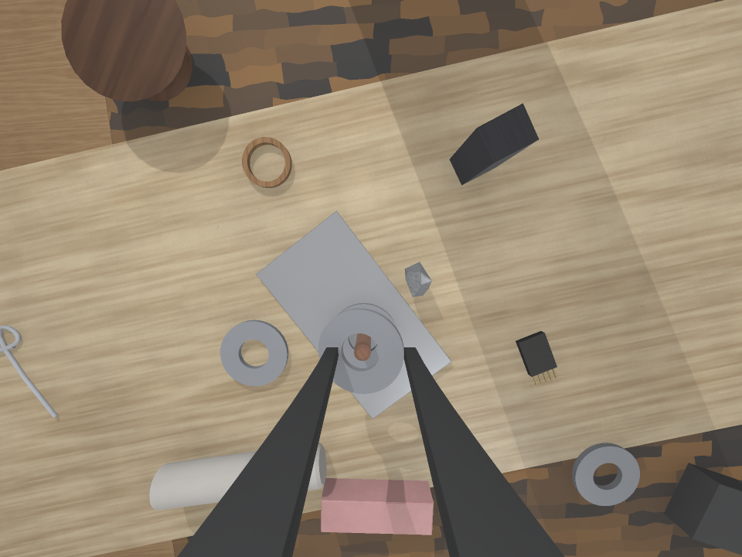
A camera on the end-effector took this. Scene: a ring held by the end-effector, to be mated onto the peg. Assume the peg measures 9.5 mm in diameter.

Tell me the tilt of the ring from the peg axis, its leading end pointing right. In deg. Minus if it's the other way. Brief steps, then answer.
Leading end at [361, 349]
10 mm back along its center line: [357, 356]
If it were straight, that would be at [360, 356]
The difference has a component of 3.3 px left
At about 2.01 px/mm, that's 3.3 / 2.01 = 1.6 mm
Its tail end leans asin(1.6 / 10) = 9° that way, so its leading end points right
So: +9

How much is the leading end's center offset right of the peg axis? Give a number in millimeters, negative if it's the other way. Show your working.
Leading end at [361, 349], peg at [362, 353]
Gap along the axis ≈ 7.7 mm
Pushed straight on, it lands at [362, 345]
Its miss has a component of 1.1 px left
Scale that way ≈ 1.8 px/mm
Offset = 1.1 / 1.8 = 0.6 mm
So: -0.6

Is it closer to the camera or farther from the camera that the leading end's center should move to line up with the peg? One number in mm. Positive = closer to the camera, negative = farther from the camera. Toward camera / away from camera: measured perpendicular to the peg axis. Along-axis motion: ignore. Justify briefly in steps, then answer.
Leading end at [361, 349], peg at [362, 353]
Gap along the axis ≈ 7.7 mm
Pushed straight on, it lands at [362, 345]
Its miss has a component of 8.6 px closer to the camera
Scale that way ≈ 1.75 px/mm
Offset = 8.6 / 1.75 = 4.9 mm
So: -4.9
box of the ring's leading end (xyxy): [320, 308, 404, 390]
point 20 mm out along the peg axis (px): [361, 368]
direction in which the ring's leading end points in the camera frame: [0.17, -0.11, 0.98]
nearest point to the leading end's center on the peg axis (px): [361, 358]
